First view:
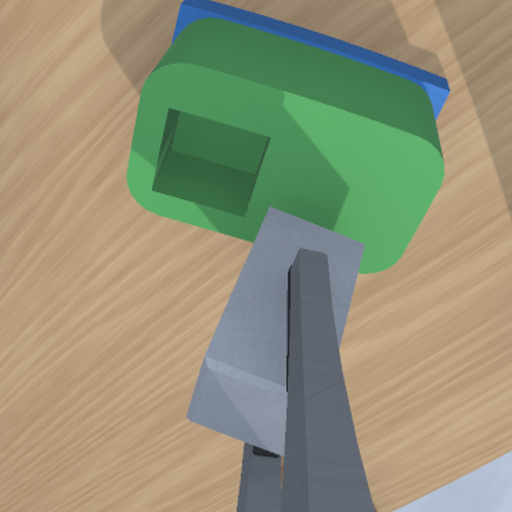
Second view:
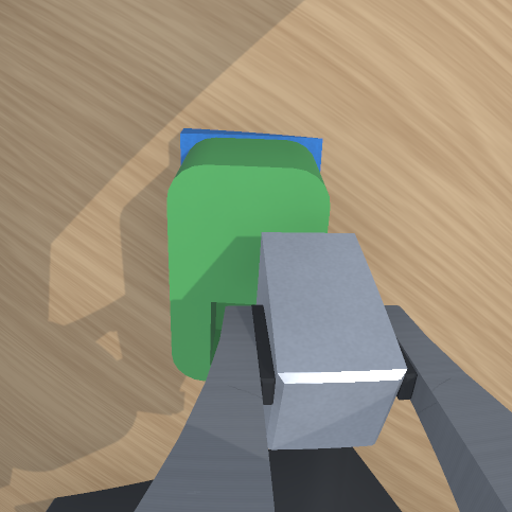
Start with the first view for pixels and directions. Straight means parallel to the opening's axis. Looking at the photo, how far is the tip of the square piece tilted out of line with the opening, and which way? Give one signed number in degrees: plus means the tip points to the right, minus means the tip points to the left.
8°
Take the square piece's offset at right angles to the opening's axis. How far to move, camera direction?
13 mm toward the camera.
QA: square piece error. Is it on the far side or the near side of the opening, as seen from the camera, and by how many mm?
Far side, 13 mm
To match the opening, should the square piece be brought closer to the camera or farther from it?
Closer
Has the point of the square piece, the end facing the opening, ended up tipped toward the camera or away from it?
Toward the camera
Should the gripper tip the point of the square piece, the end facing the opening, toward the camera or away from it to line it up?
Away from it
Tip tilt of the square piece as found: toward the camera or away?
As found, the tip is tilted 4° toward the camera.
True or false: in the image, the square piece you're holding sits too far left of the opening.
False
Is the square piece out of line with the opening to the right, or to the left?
right
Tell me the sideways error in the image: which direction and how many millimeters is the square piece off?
Right, 24 mm
